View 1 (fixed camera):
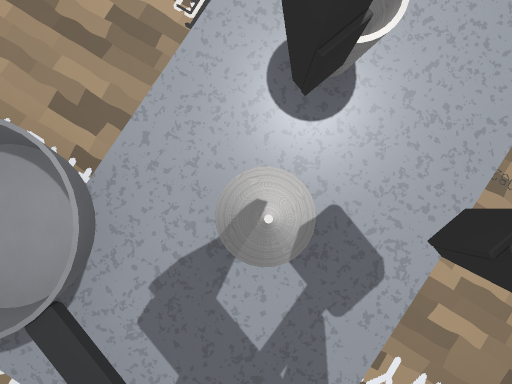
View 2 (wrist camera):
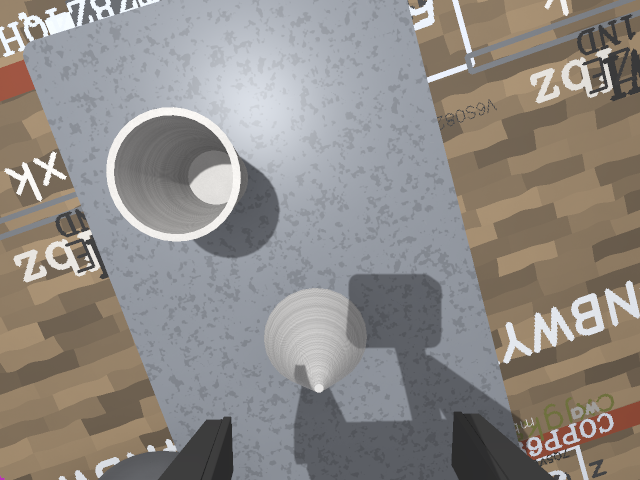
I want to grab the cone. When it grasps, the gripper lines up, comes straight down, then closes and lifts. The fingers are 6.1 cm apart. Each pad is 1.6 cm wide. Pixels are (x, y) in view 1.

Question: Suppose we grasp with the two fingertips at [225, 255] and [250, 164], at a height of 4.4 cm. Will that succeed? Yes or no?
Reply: No
